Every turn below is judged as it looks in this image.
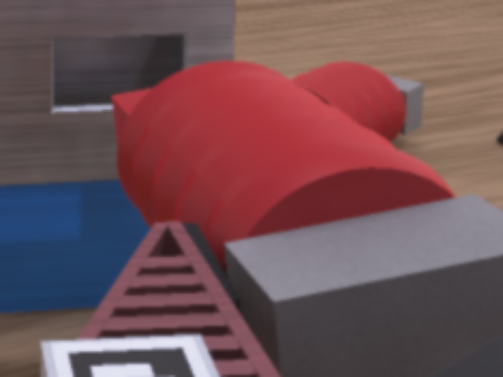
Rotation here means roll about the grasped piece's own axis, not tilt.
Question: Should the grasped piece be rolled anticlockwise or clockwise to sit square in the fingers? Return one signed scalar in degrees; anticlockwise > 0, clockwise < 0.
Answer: -7
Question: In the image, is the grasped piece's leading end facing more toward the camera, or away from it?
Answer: Away
